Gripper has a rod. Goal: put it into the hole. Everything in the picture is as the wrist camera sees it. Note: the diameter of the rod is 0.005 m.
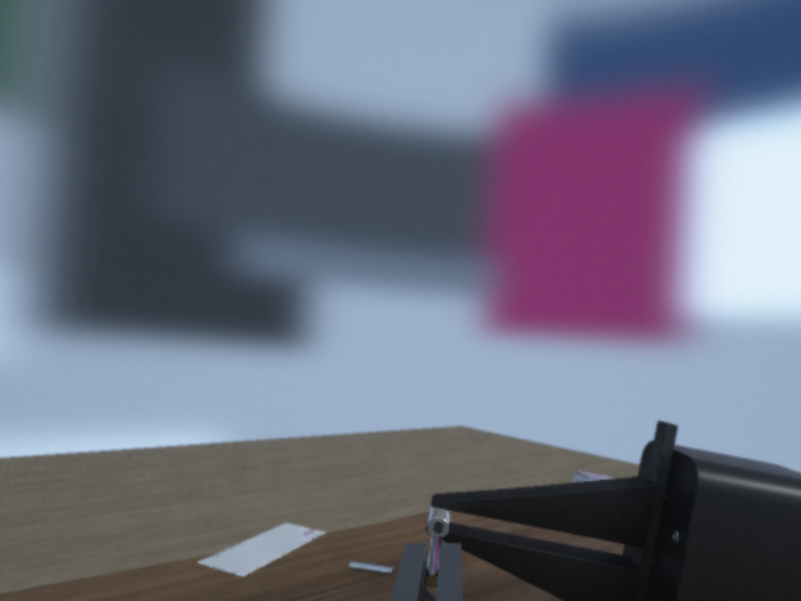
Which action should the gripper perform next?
It's lined up and straight, so slide it straight in.
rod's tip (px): x=436, y=541
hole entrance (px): x=438, y=527
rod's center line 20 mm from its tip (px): x=433, y=565
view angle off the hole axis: 21 degrees
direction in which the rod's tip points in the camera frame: [0.00, 0.00, 1.00]
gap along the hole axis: 13.9 mm
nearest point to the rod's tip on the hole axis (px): x=436, y=541
